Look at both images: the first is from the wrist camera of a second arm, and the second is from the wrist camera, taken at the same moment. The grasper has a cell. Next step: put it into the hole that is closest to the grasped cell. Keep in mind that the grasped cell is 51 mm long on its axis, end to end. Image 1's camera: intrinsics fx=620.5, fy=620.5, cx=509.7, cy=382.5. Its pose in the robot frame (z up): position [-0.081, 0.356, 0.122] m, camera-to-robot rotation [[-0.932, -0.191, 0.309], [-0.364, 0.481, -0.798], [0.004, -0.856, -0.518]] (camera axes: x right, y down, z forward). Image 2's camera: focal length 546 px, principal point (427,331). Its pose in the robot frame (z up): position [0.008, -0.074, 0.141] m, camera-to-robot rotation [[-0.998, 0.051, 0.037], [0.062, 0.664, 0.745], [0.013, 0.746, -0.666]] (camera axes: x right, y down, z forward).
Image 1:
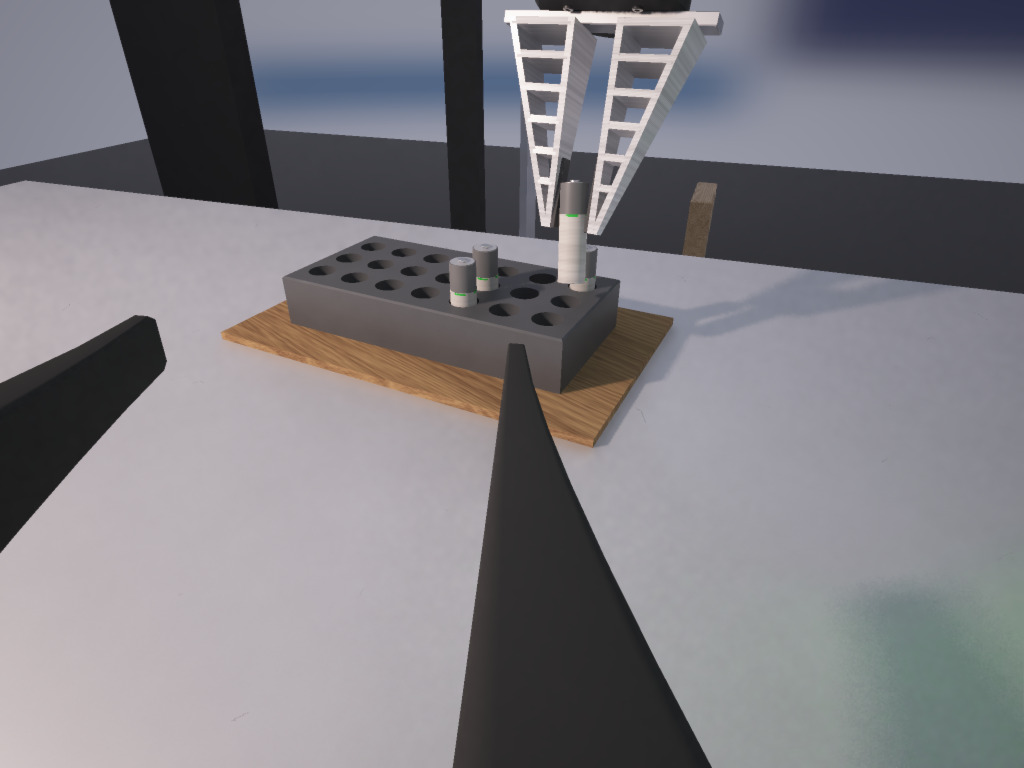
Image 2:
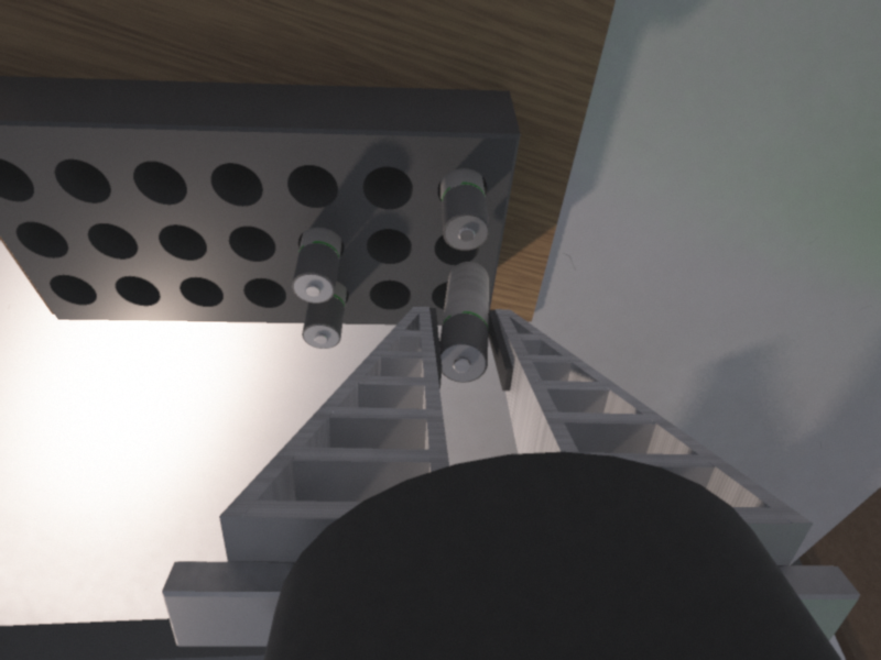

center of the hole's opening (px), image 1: (565,301)
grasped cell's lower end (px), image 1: (571,282)
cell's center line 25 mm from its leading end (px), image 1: (572,233)
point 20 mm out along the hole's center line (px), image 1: (567,266)
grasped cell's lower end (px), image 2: (468,279)
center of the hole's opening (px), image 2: (456,248)
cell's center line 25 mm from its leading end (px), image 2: (465,316)
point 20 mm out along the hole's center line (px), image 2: (459,286)
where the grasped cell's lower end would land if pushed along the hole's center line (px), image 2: (466,255)
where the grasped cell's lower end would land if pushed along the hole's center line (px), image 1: (569,305)
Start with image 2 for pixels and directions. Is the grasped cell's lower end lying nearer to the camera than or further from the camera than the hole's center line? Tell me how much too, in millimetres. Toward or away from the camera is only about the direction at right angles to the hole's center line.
4.0 mm further
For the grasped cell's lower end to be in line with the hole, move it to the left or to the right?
left
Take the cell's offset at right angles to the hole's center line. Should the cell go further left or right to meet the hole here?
left
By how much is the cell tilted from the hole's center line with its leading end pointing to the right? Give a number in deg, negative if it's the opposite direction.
5
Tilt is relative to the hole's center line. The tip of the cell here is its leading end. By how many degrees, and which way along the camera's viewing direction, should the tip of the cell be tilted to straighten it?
15° toward the camera
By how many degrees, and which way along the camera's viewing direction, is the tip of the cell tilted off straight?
15° away from the camera
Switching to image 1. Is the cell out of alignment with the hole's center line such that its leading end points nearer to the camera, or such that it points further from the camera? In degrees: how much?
16° nearer
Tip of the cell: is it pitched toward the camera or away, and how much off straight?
Toward, 16°
